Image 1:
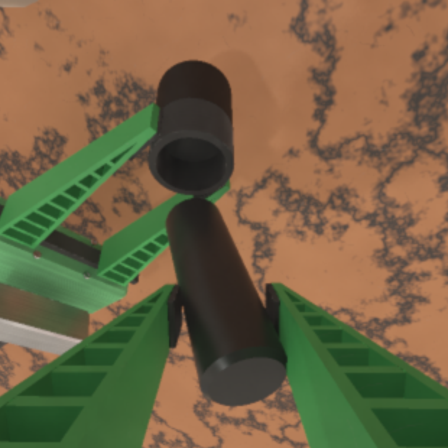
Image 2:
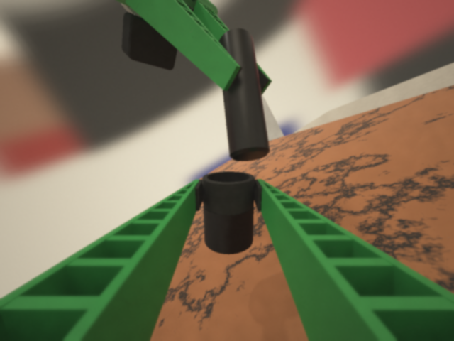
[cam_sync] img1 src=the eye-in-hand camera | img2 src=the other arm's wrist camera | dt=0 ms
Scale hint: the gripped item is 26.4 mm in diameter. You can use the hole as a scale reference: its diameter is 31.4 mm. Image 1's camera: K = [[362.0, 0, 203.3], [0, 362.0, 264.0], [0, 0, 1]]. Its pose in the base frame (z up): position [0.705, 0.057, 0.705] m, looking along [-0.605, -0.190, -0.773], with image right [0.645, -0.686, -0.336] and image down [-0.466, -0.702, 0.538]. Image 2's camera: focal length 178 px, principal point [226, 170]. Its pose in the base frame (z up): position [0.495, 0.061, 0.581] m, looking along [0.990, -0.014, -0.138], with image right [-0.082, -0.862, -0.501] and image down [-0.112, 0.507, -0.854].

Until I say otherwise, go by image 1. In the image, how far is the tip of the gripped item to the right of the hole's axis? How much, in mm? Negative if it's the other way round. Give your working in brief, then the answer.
Tip at [193, 221], hole at [191, 166]
Gap along the axis ≈ 16.0 mm
Pushed straight in, it lands at [194, 195]
Its miss has a component of 4.2 px to the right
Scale that way ≈ 2.15 px/mm
Offset = 4.2 / 2.15 = 2.0 mm
So: +2.0
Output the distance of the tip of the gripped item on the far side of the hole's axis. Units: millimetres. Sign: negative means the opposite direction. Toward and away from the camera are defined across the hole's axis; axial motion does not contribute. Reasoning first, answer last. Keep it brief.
Image 1: tip at [193, 221], hole at [191, 166]
Image 2: tip at [249, 156], hole at [228, 176]
Let g be the gap along the axis, d the offset away from image 1's camera, and s the offset to the right in image 1
s ≈ 1.9 mm
In image 1 it looks 24.5 mm out along the axis: 0.69 g + 0.73 d - 0.01 s = 24.5
In image 2 it looks 12.6 mm out along the axis: 0.97 g - 0.18 d + 0.16 s = 12.6
Solving: g = 16.1 mm, d = 18.4 mm
So: +18.4
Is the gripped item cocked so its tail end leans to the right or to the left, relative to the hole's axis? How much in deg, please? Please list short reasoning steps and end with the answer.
Tip at [193, 221]
50 mm back along its center line: [217, 293]
If it were straight, that would be at [189, 322]
The difference has a component of 25.4 px to the right
At about 2.66 px/mm, that's 25.4 / 2.66 = 9.5 mm
Its tail end leans asin(9.5 / 50) = 11° that way, so its tip points to the left
So: right, 11°
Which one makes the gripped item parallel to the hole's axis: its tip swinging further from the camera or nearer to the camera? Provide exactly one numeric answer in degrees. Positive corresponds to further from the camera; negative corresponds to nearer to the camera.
-21
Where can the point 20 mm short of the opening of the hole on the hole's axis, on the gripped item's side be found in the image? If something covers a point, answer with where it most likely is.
[189, 200]
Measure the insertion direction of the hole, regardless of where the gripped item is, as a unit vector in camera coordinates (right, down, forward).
[0.02, -0.85, 0.52]
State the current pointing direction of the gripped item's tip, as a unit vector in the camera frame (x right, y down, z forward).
[-0.20, -0.61, 0.77]
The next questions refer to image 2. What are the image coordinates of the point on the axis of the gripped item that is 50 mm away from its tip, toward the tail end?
[241, 88]
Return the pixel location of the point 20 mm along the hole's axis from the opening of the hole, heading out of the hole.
[228, 149]
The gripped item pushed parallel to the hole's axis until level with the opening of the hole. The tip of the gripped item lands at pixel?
[249, 180]
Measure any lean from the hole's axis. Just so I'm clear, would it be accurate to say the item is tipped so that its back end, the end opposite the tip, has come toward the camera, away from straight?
No
